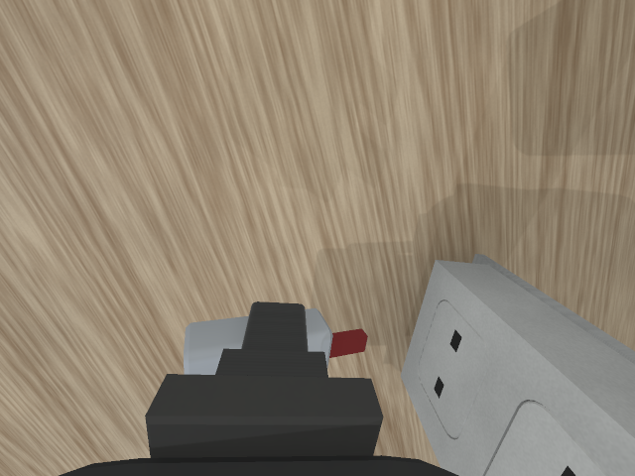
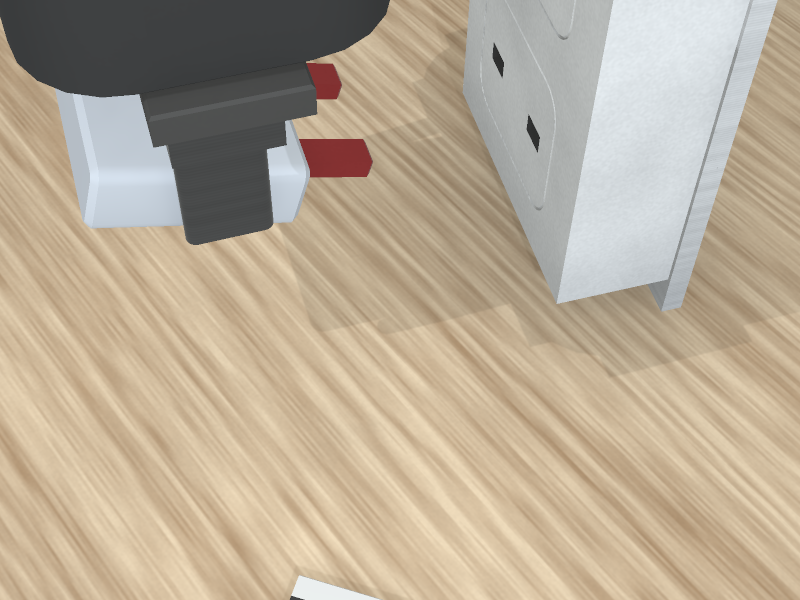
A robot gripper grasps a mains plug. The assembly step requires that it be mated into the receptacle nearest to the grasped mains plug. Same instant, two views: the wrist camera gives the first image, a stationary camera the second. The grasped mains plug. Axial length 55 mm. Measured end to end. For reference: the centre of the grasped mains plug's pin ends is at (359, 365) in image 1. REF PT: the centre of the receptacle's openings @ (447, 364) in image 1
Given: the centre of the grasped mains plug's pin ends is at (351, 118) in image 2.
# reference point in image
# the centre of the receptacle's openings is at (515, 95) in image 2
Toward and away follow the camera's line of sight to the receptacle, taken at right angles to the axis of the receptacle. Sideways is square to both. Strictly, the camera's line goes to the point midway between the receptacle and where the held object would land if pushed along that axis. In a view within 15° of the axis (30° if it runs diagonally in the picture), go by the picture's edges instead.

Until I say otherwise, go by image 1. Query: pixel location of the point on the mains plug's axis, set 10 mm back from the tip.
(333, 370)

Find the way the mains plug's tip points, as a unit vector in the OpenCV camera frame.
[0.93, -0.02, 0.36]

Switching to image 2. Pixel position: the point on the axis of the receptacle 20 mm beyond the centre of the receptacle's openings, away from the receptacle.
(420, 113)

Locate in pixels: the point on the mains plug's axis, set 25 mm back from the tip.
(229, 118)

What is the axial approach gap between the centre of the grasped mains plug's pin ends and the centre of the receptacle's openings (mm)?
34.3

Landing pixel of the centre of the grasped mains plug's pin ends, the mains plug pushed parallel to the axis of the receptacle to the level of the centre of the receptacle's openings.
(516, 87)

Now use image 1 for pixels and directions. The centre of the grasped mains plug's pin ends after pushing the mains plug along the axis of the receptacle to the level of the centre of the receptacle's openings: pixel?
(450, 369)

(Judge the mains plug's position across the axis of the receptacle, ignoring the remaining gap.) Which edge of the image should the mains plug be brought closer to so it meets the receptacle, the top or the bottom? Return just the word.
top

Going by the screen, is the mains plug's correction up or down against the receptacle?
The correction is up on the screen.

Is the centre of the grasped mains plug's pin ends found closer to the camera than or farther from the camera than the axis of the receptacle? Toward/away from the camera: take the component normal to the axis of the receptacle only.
closer

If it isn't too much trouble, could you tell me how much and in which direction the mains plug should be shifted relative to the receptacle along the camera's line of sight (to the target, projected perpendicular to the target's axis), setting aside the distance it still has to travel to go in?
1.6 mm away from the camera

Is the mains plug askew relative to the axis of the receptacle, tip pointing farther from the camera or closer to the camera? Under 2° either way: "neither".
farther

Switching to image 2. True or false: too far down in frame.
False

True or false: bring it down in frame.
True
